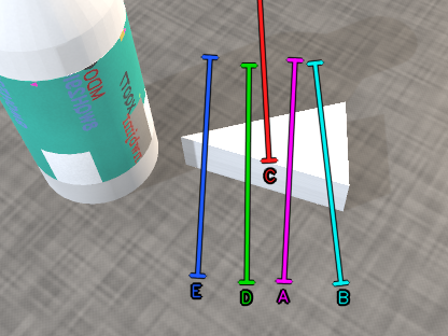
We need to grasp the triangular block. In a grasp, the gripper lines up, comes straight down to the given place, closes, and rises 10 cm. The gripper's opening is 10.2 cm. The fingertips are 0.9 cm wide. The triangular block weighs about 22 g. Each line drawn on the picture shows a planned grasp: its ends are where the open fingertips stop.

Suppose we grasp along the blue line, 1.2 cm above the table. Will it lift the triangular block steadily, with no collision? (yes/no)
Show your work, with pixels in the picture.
Open fingertips: [197, 275] and [210, 57]
Way in: clear.
The fingers overlap it by 0.8 cm from their tips.
Width at the pads: 0.7 cm
Once gripped, the pads press on it about 15° from head-on.
Weight: about 22 g
Center of mass: [290, 154], 3.4 cm horizontally from the middle of where it's gripped
The pads can hold that.
Answer: yes
